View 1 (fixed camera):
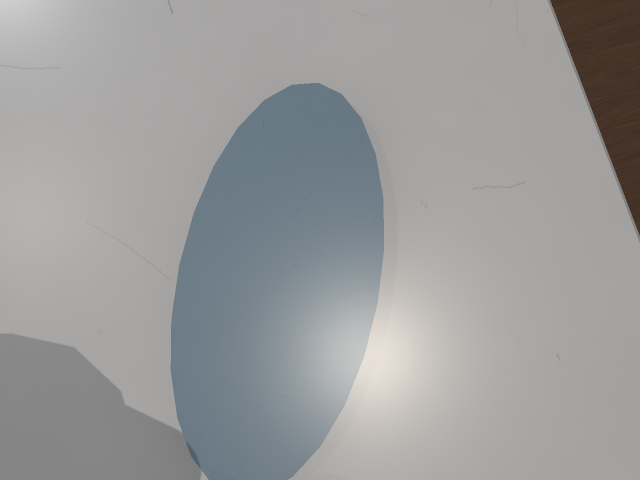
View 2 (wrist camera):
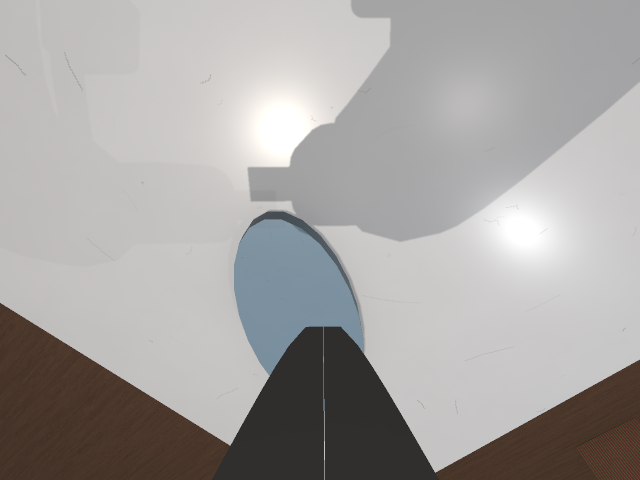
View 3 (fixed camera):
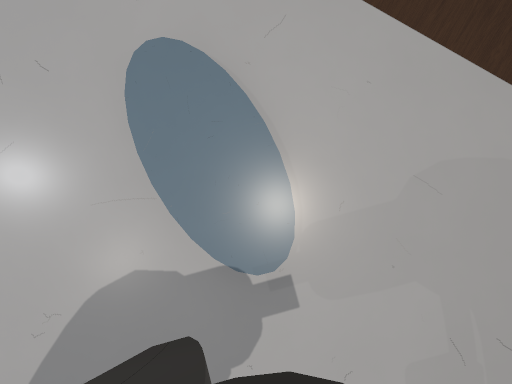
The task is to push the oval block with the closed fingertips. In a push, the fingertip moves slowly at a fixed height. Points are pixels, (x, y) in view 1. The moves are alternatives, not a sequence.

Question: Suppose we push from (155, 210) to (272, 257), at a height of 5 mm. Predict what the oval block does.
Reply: It slides, and turns clockwise by about 15° (seen from above).

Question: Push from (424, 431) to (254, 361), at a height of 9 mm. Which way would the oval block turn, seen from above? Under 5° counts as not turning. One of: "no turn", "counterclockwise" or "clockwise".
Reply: clockwise

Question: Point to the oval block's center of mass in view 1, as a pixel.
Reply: (279, 284)

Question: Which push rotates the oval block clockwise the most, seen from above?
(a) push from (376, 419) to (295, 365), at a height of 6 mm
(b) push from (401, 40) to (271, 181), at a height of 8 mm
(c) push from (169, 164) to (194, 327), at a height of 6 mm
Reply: (a)

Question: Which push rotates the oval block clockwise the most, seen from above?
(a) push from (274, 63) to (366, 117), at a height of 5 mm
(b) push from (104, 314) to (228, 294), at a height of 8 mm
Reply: (a)
